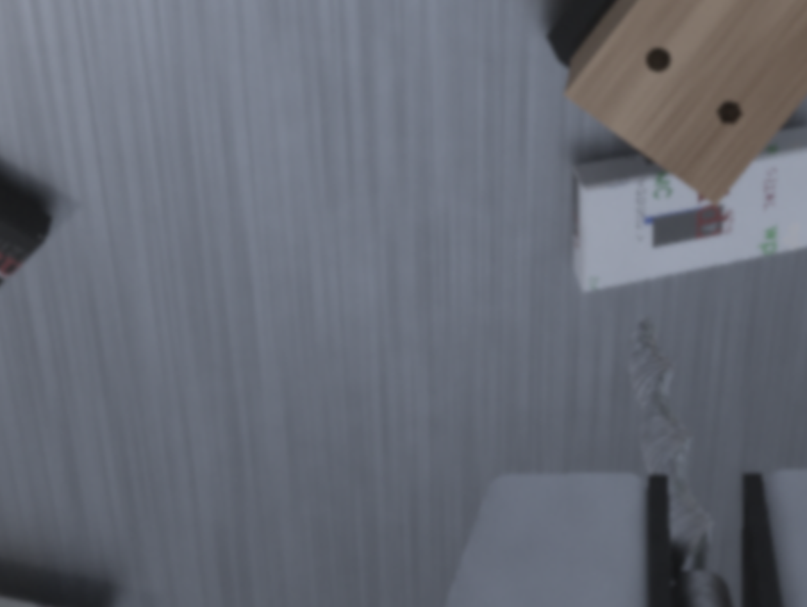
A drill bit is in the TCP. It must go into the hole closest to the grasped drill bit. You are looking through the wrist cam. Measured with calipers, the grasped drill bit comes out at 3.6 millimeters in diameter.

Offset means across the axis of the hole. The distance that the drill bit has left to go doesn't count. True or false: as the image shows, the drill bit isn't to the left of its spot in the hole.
False
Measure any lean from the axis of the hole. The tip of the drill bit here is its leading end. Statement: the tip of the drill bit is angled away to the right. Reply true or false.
false
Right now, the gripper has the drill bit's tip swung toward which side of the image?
Left
